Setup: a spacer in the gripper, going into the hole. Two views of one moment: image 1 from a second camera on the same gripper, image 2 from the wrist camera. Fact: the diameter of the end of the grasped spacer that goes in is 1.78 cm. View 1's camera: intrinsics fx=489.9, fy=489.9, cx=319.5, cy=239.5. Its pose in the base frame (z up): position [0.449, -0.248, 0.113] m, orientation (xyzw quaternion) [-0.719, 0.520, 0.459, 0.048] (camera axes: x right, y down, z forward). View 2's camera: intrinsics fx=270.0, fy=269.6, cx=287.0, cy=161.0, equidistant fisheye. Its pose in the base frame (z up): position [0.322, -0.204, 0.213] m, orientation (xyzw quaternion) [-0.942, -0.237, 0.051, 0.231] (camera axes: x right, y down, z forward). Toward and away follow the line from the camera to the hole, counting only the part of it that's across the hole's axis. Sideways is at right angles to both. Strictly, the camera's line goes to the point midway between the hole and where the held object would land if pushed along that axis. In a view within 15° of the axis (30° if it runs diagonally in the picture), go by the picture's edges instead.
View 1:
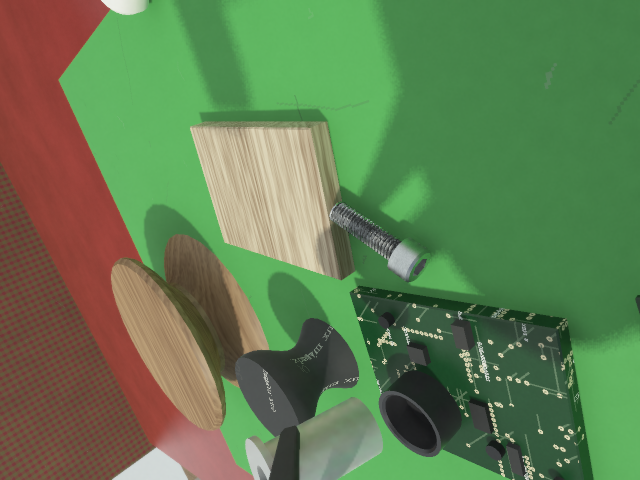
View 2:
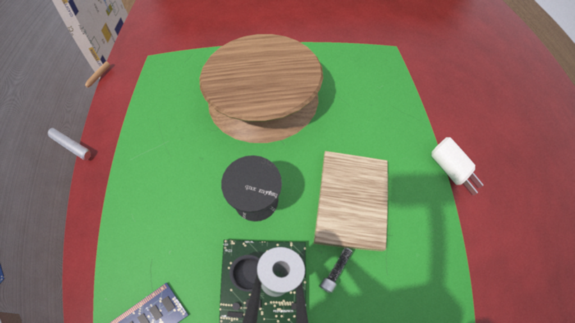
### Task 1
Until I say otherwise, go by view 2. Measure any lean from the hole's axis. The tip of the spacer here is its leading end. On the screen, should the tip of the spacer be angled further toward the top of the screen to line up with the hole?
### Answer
Yes

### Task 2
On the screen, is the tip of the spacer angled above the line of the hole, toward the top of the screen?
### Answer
No

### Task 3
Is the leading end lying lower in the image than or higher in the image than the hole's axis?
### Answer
Lower

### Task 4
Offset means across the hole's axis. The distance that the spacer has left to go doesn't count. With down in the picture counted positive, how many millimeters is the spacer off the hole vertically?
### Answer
7.0 mm

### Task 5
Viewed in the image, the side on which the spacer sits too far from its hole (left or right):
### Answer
Right

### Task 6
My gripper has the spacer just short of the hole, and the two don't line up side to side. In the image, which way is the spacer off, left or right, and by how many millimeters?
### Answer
Right, 19.9 mm
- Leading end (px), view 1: [364, 425]
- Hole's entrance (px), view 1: [408, 423]
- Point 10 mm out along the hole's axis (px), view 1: [390, 442]
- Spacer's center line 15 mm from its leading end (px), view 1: [322, 449]
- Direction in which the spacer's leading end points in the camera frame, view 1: [0.84, -0.28, 0.45]
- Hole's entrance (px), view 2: [248, 273]
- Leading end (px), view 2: [275, 282]
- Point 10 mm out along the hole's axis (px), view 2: [246, 272]
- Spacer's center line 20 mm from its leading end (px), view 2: [278, 275]
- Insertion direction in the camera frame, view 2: [-0.01, 0.46, 0.89]
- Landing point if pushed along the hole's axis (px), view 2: [276, 283]
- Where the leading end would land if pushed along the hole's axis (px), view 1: [410, 381]

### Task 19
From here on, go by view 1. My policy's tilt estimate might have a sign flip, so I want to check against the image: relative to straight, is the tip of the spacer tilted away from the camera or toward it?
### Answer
The tip is tilted toward the camera.

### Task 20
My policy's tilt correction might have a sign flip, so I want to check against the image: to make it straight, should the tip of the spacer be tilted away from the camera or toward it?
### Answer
The tip should be tilted away from the camera.
